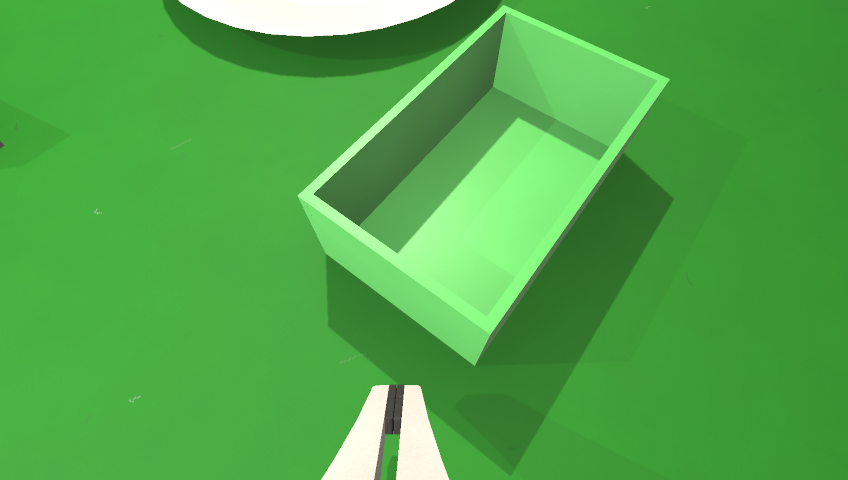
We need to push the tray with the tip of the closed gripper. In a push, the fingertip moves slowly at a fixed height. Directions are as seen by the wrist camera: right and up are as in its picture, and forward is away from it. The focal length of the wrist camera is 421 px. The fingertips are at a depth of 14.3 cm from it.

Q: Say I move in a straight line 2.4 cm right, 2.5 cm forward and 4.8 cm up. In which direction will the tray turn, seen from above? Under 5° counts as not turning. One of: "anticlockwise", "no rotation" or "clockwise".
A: no rotation
